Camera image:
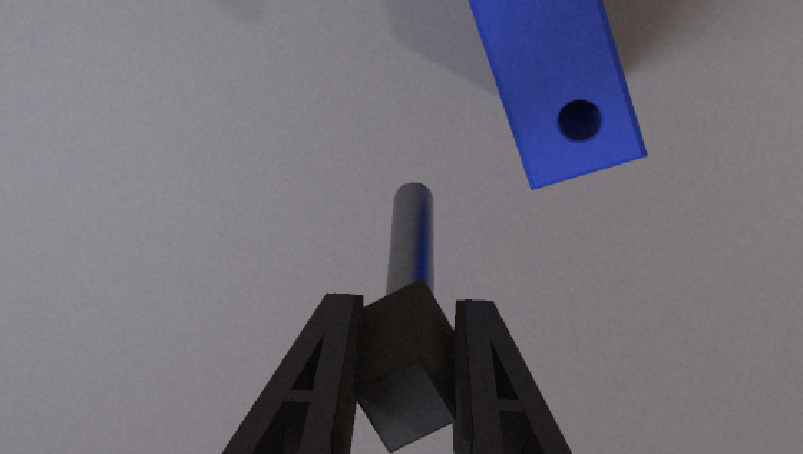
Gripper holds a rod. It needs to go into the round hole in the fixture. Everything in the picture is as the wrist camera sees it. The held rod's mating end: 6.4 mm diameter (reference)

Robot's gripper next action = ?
Swing the rod's back end 2 deg left and 4 deg farther from the camera, pivoting on its tip. Shift the rod 28 mm right and 9 mm closer to the camera. Then guide it straight in.
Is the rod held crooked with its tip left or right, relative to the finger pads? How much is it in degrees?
0 deg
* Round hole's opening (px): (579, 121)
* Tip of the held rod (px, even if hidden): (413, 199)
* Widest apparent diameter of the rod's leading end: 28 px
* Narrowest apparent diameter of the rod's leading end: 27 px
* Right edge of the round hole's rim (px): (601, 119)
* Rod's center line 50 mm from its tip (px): (408, 327)
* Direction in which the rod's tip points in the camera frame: [-0.01, -0.28, 0.96]
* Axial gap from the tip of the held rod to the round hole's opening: 10 mm
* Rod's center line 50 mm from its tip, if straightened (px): (394, 353)
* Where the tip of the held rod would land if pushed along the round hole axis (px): (416, 176)
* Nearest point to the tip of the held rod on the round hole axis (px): (585, 141)
